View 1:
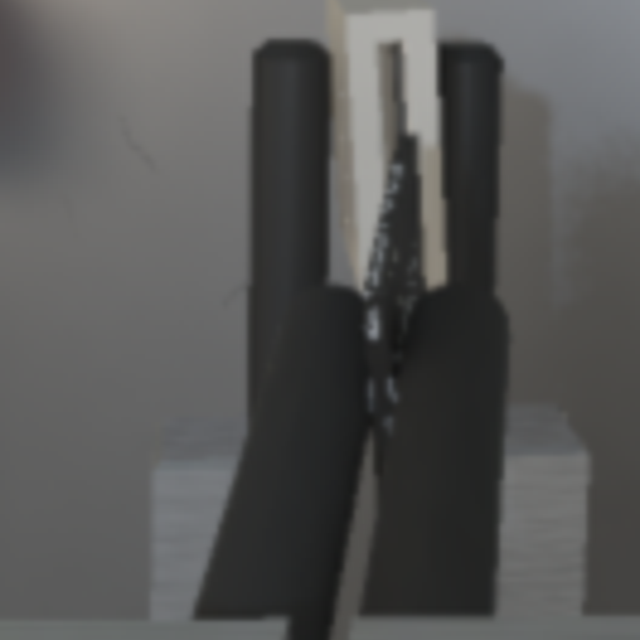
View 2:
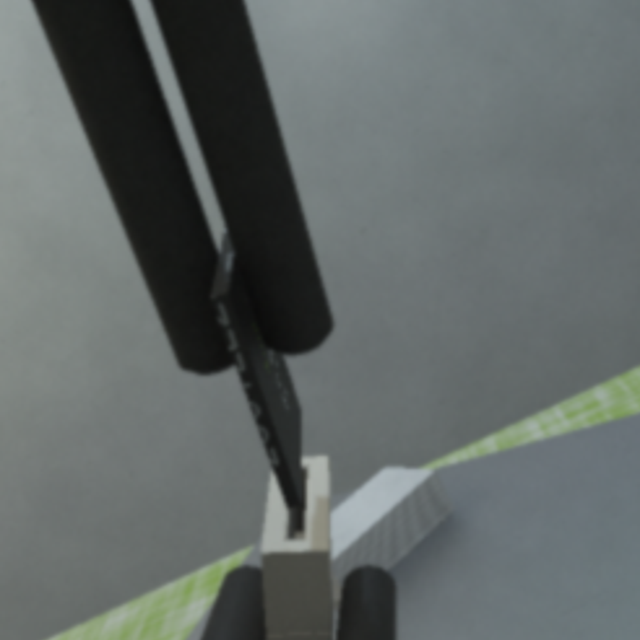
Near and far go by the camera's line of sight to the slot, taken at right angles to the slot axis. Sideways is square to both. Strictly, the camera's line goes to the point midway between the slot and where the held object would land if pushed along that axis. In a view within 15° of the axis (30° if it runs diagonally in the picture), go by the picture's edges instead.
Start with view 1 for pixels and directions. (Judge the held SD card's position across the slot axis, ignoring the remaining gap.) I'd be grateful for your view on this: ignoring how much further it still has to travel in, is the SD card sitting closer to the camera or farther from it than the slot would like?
farther

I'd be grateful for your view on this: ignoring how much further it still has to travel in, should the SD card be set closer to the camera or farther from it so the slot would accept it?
closer

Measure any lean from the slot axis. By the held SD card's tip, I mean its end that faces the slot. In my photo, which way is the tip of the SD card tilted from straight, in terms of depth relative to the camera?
Toward the camera

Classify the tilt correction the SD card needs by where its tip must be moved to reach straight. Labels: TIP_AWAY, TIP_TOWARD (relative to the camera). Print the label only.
TIP_AWAY

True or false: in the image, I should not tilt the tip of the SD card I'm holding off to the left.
False
